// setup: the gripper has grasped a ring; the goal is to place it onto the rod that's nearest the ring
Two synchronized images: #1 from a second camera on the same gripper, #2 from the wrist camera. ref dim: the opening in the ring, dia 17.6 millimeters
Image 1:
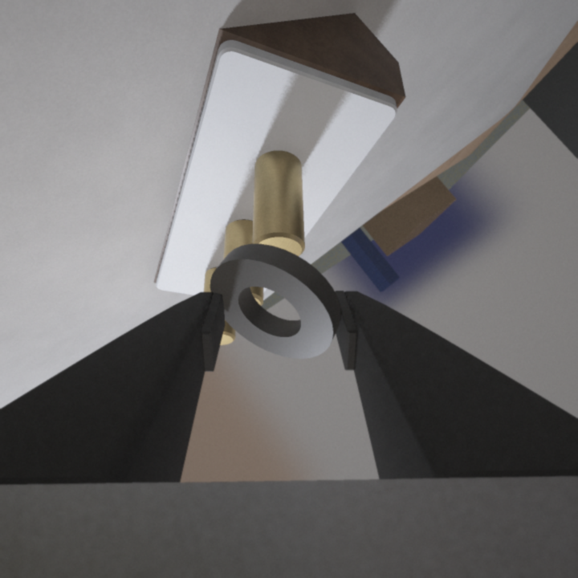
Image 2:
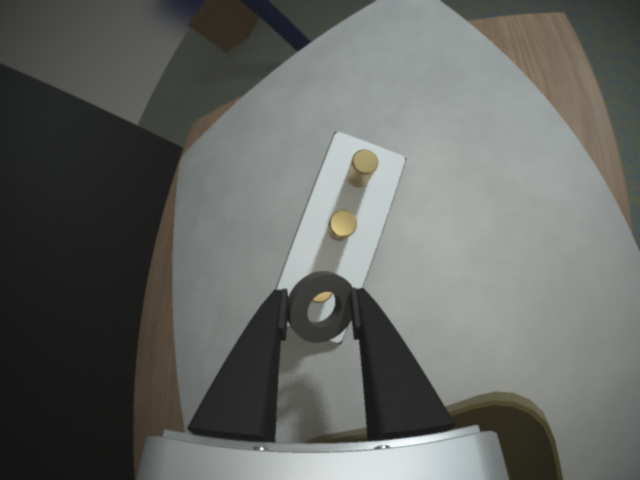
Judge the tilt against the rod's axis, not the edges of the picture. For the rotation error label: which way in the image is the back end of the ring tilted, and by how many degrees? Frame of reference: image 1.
Left, 26°

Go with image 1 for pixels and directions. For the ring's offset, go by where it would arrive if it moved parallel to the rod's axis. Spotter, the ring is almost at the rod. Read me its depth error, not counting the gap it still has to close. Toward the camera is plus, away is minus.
+5.8 mm

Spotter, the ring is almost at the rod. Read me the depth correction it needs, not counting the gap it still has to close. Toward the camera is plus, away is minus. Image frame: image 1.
-5.8 mm

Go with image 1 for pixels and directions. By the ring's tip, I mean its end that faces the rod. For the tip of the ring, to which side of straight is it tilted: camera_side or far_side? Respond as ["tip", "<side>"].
["tip", "far_side"]
